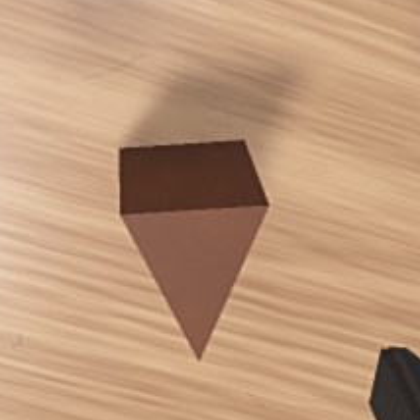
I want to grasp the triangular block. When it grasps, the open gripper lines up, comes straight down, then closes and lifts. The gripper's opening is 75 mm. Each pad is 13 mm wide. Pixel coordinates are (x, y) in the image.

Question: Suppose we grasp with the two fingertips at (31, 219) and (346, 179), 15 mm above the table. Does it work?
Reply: Yes
